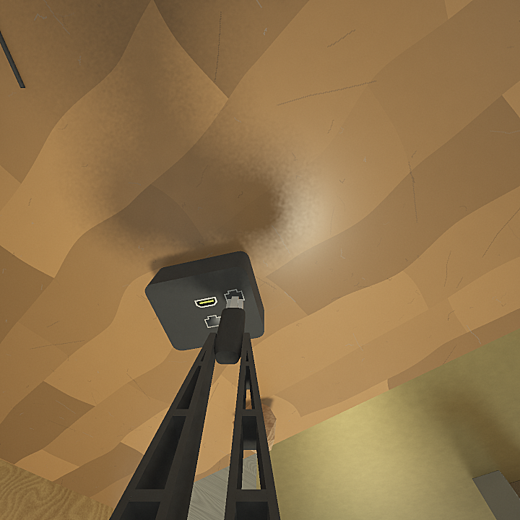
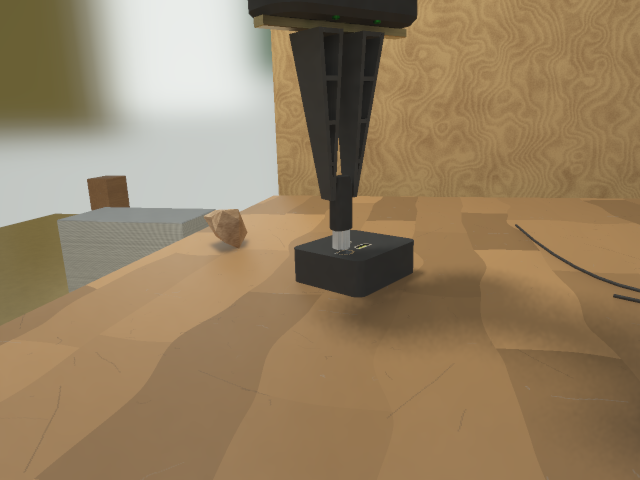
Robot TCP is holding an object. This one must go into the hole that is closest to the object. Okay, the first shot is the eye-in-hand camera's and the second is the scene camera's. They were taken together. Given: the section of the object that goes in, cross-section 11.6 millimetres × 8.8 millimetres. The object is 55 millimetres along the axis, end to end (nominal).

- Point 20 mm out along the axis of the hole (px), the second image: x=344, y=226
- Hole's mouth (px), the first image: x=234, y=297
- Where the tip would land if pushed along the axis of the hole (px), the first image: x=235, y=300
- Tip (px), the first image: x=235, y=302
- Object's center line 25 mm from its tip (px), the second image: x=341, y=215
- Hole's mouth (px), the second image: x=344, y=252
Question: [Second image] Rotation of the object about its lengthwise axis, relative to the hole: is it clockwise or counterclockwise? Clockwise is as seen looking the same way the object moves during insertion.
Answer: Clockwise
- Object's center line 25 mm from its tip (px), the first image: x=232, y=323
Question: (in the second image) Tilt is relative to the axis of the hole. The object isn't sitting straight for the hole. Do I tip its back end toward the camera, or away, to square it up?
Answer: Away
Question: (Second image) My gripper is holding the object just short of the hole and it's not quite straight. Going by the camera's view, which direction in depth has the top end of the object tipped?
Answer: Toward the camera
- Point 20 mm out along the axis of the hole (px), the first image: x=231, y=313
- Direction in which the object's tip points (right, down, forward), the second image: [0.02, 0.96, 0.27]
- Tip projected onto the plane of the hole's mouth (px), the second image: x=341, y=251
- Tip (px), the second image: x=341, y=248
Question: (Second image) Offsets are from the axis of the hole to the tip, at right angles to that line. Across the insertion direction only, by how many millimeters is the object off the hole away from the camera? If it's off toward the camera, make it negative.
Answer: +1.6 mm
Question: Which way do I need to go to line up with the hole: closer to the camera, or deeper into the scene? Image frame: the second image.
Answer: Closer to the camera.
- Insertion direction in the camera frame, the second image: [0.03, 0.97, 0.24]
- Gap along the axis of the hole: 3.0 mm
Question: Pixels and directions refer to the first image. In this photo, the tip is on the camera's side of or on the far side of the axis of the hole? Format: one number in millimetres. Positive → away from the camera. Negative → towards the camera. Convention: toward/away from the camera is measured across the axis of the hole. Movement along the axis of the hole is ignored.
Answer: 2.5
